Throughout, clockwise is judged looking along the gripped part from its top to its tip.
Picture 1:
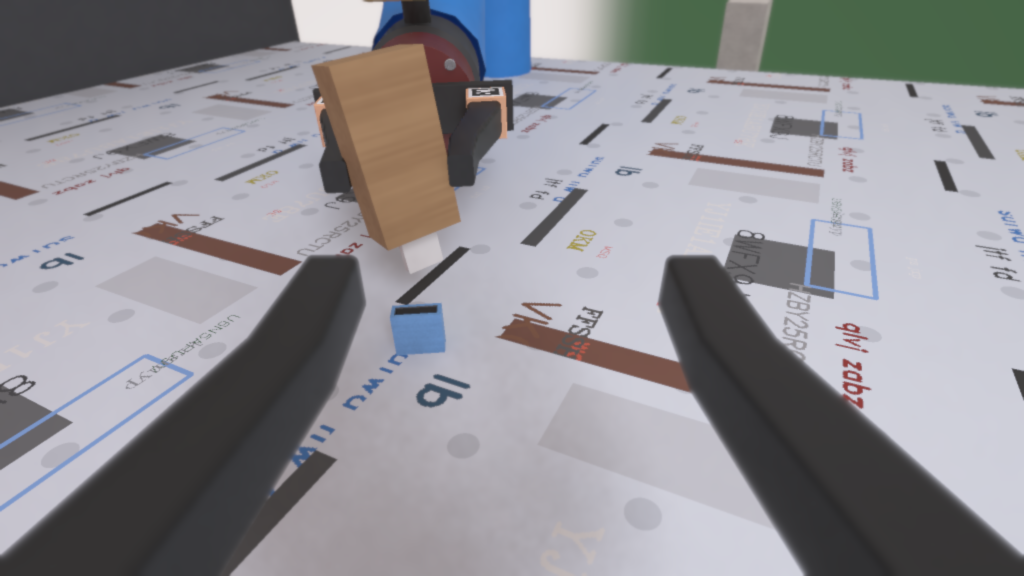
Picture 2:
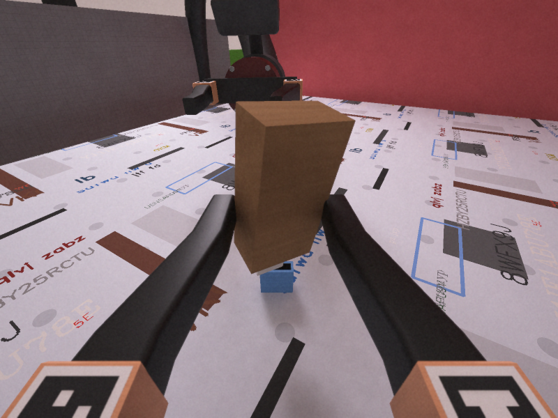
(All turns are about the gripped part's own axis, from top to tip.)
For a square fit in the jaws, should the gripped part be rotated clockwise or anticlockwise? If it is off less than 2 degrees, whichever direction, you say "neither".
Clockwise
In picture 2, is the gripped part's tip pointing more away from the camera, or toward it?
Away
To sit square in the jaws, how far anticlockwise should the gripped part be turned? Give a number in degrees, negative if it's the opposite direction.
-30
